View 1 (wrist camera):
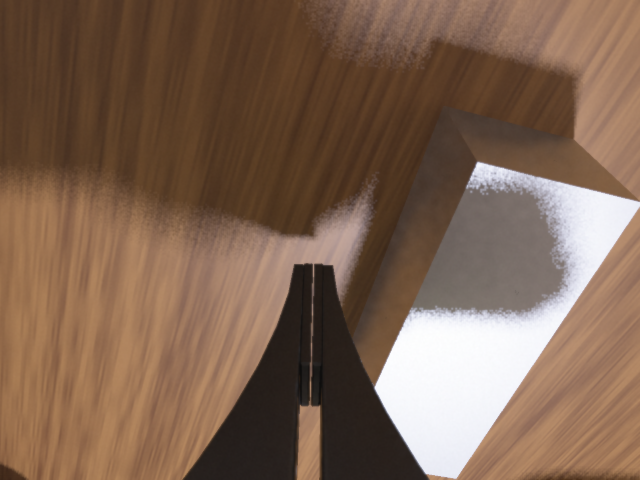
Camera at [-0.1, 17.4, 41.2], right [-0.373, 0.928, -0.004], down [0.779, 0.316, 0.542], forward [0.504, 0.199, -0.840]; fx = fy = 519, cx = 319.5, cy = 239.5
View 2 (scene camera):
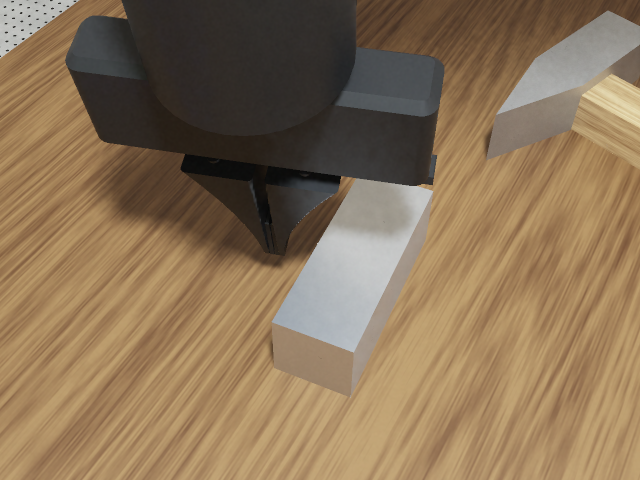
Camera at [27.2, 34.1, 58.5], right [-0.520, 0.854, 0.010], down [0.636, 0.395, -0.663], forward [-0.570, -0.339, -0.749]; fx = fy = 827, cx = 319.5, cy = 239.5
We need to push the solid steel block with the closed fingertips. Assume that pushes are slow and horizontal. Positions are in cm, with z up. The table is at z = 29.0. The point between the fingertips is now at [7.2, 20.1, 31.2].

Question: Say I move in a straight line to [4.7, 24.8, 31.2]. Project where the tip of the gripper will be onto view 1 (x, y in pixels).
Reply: [533, 266]

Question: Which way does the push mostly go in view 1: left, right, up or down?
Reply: right

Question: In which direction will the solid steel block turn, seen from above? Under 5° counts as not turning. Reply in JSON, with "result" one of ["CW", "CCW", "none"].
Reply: {"result": "CW"}

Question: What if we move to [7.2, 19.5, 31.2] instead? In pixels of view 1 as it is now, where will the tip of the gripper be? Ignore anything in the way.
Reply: [289, 279]

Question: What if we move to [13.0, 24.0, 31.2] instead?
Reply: [361, 457]

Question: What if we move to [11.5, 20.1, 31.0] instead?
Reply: [258, 392]

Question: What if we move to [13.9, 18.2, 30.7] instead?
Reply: [175, 416]

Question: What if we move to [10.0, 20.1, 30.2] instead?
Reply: [277, 337]
